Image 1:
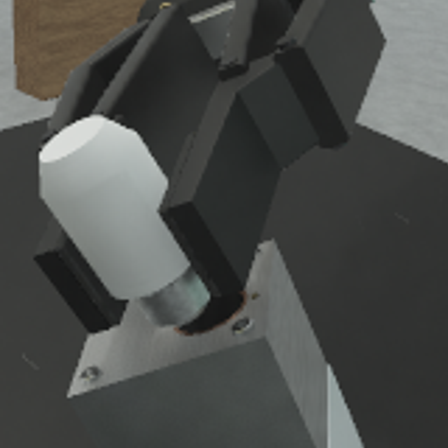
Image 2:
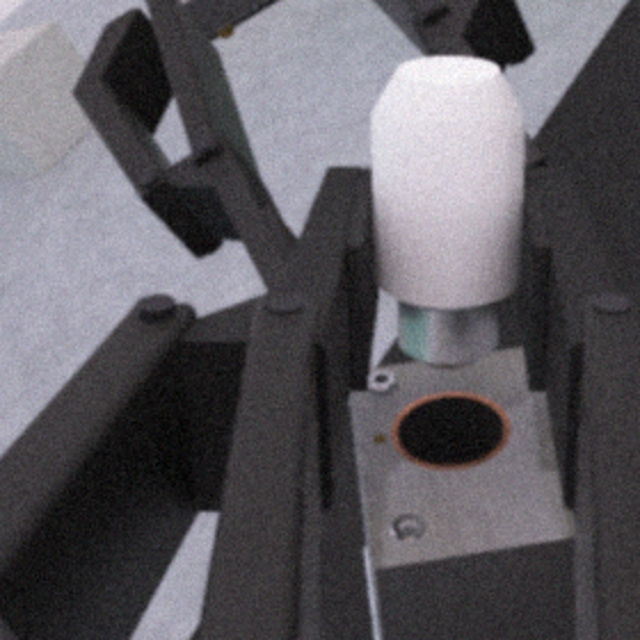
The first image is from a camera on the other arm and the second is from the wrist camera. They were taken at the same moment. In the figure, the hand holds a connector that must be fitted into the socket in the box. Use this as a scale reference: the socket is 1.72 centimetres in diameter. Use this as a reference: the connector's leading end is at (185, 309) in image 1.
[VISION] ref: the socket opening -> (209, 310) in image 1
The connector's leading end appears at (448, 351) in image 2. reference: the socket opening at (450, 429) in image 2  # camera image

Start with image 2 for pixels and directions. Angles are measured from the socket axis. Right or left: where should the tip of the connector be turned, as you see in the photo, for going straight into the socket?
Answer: right
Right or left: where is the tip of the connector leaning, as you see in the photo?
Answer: left
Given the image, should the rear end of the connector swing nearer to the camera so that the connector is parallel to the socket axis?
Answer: Yes
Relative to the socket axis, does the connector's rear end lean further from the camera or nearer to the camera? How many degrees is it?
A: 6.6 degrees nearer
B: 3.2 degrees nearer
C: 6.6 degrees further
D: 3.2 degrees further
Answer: C
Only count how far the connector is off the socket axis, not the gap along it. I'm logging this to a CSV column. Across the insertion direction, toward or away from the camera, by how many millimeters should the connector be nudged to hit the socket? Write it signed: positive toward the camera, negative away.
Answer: 10.5
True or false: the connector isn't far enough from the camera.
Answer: False
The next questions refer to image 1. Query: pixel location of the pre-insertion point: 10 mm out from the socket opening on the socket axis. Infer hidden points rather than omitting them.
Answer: (192, 275)
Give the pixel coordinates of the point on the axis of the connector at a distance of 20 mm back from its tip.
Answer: (140, 241)
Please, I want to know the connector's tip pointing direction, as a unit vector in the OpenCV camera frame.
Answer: [0.48, 0.63, 0.61]
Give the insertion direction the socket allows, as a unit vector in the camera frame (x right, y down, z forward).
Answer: [0.41, 0.72, 0.56]
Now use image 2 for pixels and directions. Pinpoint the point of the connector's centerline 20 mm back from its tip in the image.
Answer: (448, 240)
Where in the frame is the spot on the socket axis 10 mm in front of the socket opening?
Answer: (447, 379)
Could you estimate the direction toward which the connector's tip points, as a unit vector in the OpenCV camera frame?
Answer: [0.00, 0.93, 0.36]
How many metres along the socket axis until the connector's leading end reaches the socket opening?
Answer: 0.0077 m
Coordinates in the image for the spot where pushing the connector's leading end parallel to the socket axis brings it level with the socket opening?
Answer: (450, 389)
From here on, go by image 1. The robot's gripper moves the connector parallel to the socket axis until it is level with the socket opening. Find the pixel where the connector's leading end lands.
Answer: (199, 336)
